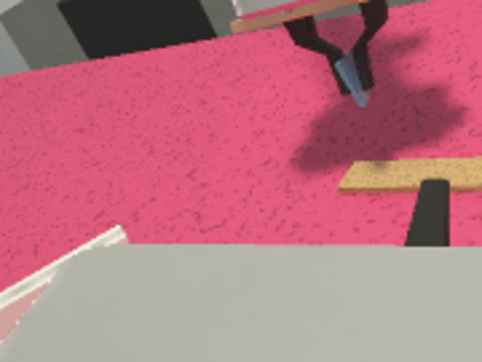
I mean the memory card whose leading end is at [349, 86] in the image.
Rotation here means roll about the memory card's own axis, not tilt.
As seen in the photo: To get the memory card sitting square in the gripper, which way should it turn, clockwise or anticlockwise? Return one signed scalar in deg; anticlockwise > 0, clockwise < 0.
-16

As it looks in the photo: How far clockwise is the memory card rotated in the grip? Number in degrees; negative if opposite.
-16

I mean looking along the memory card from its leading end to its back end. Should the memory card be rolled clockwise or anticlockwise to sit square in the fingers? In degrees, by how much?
clockwise, 16 degrees

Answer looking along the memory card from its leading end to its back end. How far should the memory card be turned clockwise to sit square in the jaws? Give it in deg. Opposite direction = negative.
16
